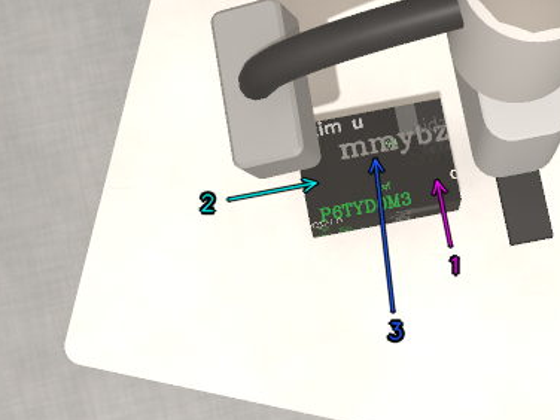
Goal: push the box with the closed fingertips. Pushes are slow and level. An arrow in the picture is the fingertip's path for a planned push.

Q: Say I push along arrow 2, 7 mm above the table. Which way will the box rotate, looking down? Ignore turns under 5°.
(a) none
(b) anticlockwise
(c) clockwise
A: a
